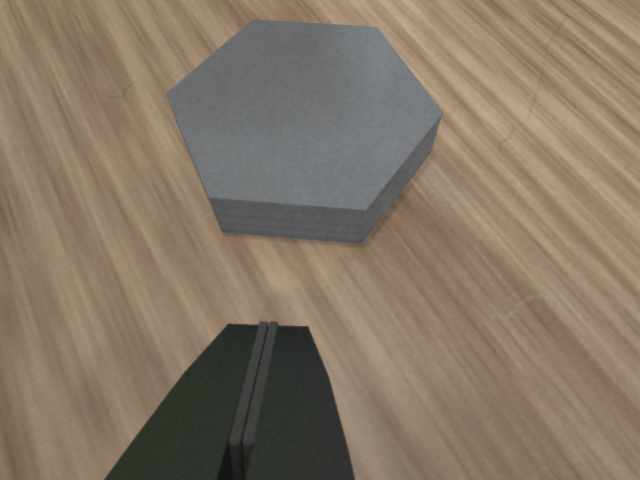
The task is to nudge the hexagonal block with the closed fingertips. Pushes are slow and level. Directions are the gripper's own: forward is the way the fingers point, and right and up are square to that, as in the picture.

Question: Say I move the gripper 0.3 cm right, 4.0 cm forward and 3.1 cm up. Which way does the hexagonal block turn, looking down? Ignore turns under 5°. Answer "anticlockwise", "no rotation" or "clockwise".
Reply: no rotation
